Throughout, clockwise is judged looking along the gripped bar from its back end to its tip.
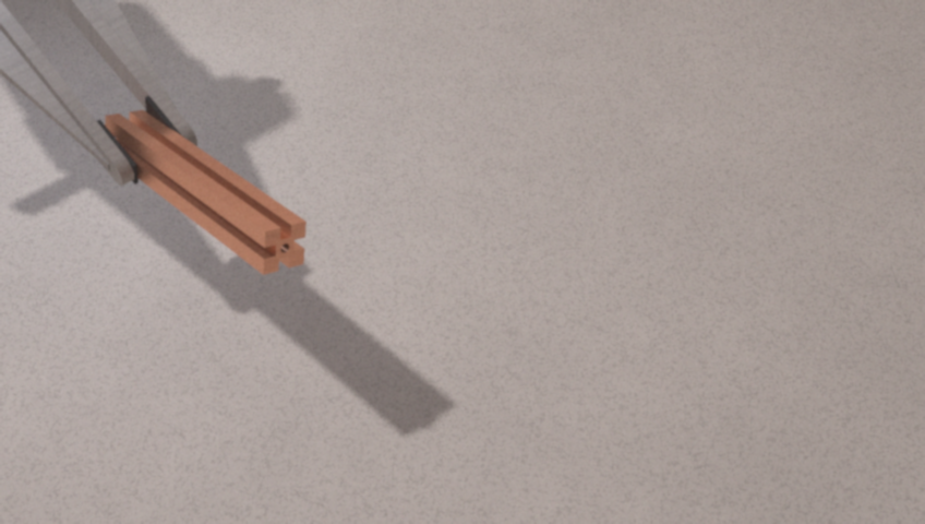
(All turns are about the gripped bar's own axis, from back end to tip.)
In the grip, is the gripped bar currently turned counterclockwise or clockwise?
Counterclockwise

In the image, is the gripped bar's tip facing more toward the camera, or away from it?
Toward
